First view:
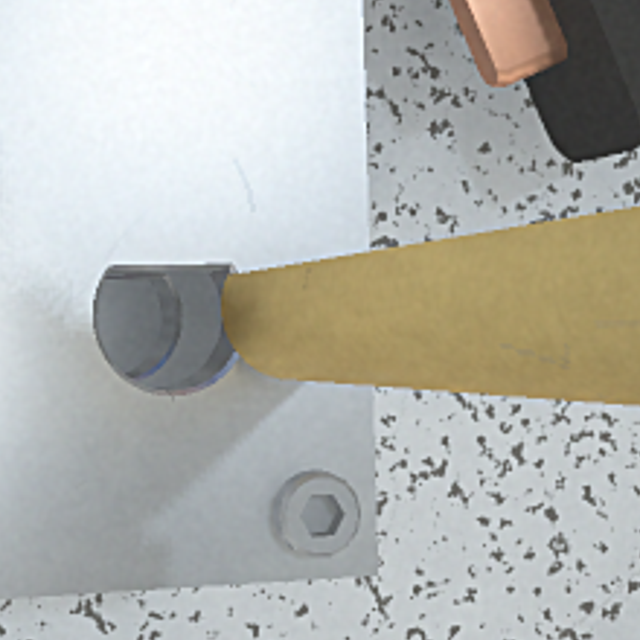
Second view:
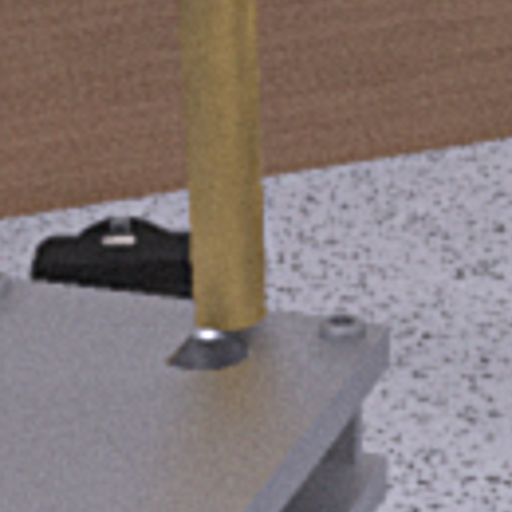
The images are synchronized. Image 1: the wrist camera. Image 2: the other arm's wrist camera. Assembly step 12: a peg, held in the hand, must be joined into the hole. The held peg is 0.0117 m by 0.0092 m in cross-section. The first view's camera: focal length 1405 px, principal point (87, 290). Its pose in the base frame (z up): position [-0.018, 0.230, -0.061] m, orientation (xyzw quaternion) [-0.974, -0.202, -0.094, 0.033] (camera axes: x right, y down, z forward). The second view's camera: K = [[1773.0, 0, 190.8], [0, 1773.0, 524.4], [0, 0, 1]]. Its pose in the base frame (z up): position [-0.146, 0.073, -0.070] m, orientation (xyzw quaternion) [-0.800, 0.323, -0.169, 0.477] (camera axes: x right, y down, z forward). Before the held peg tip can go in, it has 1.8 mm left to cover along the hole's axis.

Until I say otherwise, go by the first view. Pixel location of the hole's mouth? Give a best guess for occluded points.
(172, 314)
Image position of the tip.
(291, 306)
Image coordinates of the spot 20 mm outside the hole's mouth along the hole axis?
(249, 311)
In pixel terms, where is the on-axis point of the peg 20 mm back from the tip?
(391, 298)
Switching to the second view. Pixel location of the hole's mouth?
(204, 351)
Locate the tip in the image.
(226, 314)
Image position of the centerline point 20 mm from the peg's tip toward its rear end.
(220, 180)
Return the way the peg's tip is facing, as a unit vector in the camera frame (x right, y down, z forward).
[0.05, 0.87, 0.49]
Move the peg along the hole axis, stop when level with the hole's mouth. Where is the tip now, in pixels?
(226, 326)
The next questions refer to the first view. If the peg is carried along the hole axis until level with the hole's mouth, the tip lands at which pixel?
(283, 307)
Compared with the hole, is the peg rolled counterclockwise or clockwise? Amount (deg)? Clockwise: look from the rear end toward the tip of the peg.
8.1 degrees counterclockwise
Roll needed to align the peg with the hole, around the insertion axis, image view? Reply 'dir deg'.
cw 8.1
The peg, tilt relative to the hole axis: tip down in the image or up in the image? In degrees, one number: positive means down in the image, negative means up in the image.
0.7
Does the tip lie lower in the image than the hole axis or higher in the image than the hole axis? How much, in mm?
0.2 mm higher
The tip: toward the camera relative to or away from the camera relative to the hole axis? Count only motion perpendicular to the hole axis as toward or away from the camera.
Away
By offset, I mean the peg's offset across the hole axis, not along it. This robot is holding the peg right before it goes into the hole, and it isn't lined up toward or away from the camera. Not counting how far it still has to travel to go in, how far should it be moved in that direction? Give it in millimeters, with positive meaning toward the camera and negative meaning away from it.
+9.4 mm
